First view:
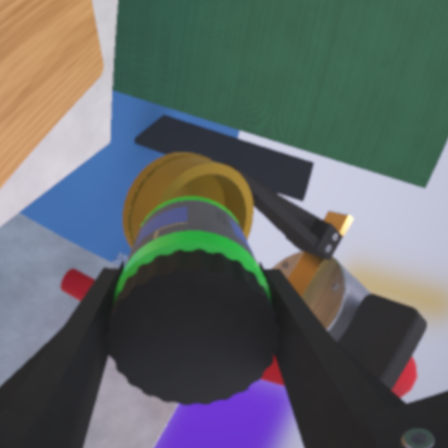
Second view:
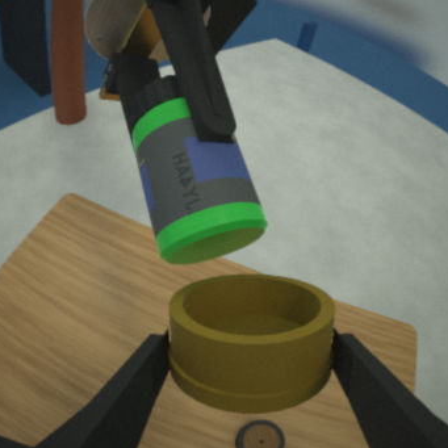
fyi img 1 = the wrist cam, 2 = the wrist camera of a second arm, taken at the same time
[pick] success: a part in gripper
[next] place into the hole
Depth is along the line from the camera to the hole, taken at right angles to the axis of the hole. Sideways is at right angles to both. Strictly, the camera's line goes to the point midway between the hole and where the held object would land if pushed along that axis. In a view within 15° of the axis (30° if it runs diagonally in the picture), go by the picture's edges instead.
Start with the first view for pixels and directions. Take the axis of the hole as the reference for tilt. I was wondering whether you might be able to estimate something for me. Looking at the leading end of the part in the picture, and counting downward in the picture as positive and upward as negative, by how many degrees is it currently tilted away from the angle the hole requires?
-15°

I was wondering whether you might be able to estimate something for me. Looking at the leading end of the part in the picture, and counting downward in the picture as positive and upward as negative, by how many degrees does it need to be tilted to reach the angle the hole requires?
+15°

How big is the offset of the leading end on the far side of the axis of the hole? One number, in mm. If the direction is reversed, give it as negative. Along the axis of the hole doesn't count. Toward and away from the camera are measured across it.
-14.7

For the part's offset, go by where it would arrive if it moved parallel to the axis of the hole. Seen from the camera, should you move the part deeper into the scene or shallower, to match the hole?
Deeper

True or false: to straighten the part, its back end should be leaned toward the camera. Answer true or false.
false

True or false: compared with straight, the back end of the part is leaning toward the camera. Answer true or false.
true
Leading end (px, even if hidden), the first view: (190,246)
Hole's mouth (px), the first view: (206,225)
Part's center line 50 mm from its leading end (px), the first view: (192,311)
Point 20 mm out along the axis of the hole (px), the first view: (236,239)
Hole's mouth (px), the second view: (252,301)
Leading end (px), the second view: (216,247)
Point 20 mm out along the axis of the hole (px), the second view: (253,244)
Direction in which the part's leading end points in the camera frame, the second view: [0.32, 0.89, -0.33]
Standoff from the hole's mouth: 15.0 mm
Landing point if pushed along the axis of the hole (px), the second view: (216,286)
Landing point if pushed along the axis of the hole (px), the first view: (170,234)

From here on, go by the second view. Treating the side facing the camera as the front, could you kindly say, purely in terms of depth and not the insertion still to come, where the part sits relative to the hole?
Behind it

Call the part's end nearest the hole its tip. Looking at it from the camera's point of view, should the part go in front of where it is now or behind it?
front
